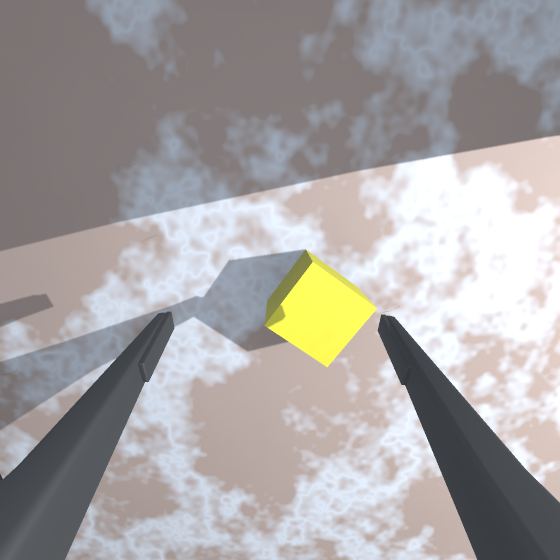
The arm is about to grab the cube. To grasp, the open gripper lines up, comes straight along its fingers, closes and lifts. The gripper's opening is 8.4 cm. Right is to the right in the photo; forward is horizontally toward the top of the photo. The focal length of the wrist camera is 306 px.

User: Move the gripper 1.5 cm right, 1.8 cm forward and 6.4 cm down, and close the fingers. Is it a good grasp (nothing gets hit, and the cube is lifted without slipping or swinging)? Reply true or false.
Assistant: false
